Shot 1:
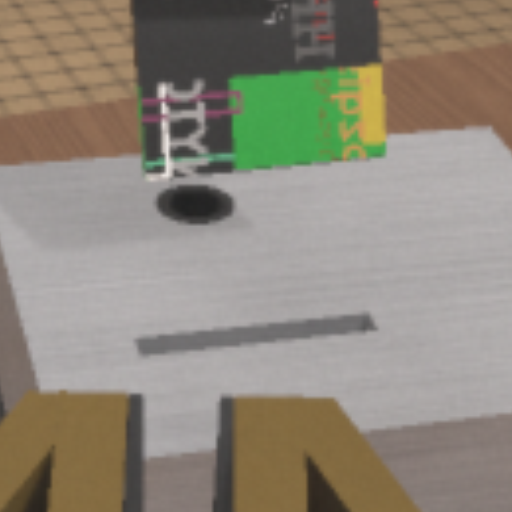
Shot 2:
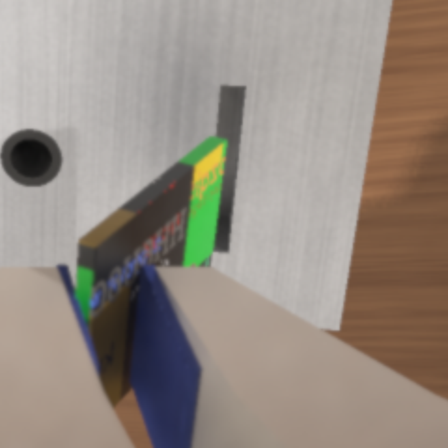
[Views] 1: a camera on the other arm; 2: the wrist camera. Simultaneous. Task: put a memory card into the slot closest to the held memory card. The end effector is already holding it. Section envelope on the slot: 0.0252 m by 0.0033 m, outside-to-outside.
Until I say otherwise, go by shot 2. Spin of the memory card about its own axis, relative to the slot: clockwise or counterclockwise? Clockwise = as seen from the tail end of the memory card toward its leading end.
Clockwise

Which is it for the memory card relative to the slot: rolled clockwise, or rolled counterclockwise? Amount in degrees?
2° clockwise

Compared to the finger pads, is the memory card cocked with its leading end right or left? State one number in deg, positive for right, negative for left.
37

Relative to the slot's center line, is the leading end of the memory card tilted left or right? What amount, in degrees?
21° right

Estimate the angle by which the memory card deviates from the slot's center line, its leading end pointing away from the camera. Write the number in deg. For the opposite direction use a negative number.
-1
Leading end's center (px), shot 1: (265, 167)
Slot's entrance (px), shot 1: (257, 334)
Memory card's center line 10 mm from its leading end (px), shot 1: (259, 65)
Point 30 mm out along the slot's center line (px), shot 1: (275, 69)
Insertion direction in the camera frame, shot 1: [-0.05, 0.87, 0.49]
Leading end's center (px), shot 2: (208, 226)
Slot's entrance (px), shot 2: (224, 172)
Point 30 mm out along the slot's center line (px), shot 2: (218, 271)
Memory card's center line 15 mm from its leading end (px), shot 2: (154, 276)
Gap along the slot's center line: 18.6 mm
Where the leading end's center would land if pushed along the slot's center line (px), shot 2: (213, 169)
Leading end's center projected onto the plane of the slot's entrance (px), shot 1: (255, 325)

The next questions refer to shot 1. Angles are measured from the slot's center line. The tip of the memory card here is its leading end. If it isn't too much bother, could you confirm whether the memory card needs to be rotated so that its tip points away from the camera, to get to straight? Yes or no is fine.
Yes

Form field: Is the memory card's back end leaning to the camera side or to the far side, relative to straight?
The back end leans 20° to the far side.
